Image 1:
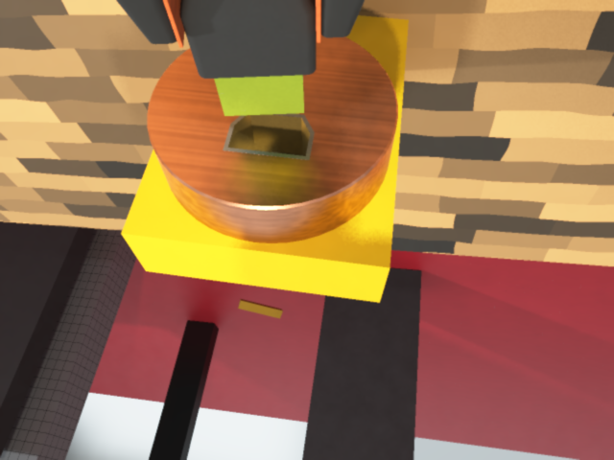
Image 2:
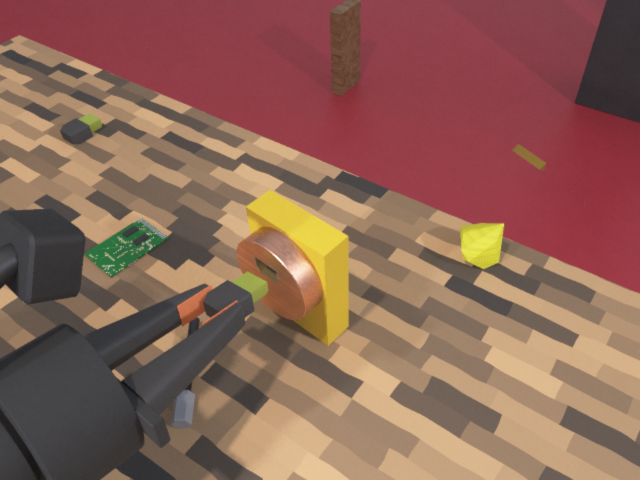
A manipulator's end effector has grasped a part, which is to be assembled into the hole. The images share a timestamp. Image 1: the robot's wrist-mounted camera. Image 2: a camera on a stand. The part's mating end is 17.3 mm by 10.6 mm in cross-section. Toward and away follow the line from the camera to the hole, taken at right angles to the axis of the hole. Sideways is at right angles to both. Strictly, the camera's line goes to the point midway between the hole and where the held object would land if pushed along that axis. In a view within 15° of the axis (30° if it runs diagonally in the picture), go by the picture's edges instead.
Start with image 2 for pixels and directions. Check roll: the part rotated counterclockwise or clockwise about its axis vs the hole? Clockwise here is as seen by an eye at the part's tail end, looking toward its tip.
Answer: Counterclockwise

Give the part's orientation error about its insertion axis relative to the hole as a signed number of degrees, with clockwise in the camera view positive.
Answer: -10°

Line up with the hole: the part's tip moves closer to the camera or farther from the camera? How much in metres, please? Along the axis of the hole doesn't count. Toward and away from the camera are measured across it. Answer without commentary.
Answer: Closer, 0.0019 m

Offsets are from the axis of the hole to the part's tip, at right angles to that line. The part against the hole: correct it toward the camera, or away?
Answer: toward the camera

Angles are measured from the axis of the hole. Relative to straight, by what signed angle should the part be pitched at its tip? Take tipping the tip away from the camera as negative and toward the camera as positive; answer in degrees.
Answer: +6°

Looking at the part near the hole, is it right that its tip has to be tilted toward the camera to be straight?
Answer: Yes

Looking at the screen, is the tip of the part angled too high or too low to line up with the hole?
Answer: Too low

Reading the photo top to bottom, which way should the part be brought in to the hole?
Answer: Toward the top

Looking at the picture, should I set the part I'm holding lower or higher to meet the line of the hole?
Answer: higher

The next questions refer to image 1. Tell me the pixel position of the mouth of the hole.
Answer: [271, 133]

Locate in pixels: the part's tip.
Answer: [264, 95]

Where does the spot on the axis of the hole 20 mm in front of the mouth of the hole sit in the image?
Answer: [263, 66]

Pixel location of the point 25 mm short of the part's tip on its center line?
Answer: [250, 6]

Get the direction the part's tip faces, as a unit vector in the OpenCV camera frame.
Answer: [0.02, 0.39, 0.92]

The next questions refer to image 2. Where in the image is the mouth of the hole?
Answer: [266, 270]

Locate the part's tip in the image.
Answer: [258, 283]

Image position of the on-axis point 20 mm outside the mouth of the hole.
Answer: [242, 289]

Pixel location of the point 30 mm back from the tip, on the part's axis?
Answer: [220, 309]

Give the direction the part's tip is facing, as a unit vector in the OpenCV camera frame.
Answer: [0.67, -0.45, 0.59]

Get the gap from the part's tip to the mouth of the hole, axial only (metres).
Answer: 0.0085 m

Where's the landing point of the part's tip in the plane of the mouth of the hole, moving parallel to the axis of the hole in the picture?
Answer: [268, 275]

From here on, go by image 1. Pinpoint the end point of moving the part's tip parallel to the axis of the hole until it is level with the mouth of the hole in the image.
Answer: [267, 121]

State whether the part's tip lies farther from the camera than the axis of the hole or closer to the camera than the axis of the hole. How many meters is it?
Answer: Farther, 0.0036 m

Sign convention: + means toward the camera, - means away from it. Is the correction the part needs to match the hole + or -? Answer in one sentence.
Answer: The correction is +.
